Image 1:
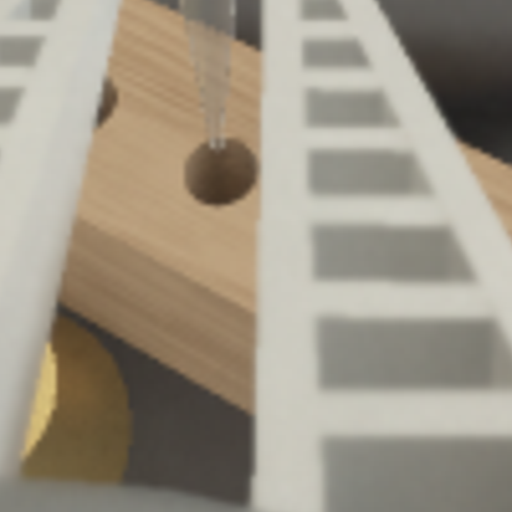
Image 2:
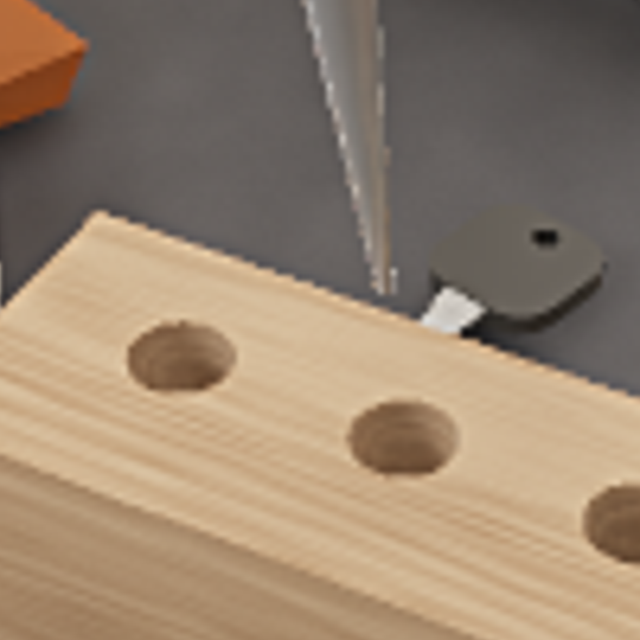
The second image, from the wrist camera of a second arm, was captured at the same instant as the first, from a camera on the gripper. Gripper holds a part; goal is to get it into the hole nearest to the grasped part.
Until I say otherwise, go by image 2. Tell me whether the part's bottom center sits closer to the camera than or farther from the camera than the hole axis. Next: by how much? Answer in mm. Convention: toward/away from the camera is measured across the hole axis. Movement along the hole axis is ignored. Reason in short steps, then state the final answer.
Image 2: bottom at [385, 290], hole at [403, 438]
Image 1: bottom at [216, 146], hole at [220, 171]
Let g be the gap along the axis, d the offset away from image 2's camera, and s the offset to the right in image 2
s ≈ -1.8 mm
In image 2 it looks 14.7 mm out along the axis: 0.73 g + 0.69 d = 14.7
In image 1 it looks 3.5 mm out along the axis: 0.47 g - 0.84 d + 0.27 s = 3.5
Solving: g = 16.1 mm, d = 4.3 mm
=> 4.3 mm farther
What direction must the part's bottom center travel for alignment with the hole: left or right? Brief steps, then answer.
Bottom at [385, 290], hole at [403, 438]
Gap along the axis ≈ 16.1 mm
Pushed straight in, it lands at [386, 409]
Its miss has a component of 17.3 px left
Scale that way ≈ 9.69 px/mm
Offset = 17.3 / 9.69 = 1.8 mm
=> right
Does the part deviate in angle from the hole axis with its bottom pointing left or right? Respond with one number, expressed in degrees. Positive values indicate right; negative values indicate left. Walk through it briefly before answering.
Bottom at [385, 290]
30 mm back along its center line: [347, 39]
If it were straight, that would be at [382, 35]
The difference has a component of 34.8 px left
At about 11.02 px/mm, that's 34.8 / 11.02 = 3.2 mm
Its upper end leans asin(3.2 / 30) = 6° that way, so its bottom points right
=> 6
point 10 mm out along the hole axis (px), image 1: [211, 139]
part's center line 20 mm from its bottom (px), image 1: [212, 72]
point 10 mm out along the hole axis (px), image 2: [403, 365]
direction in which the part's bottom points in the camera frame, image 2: [0.10, 0.66, 0.74]
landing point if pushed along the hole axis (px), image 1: [230, 197]
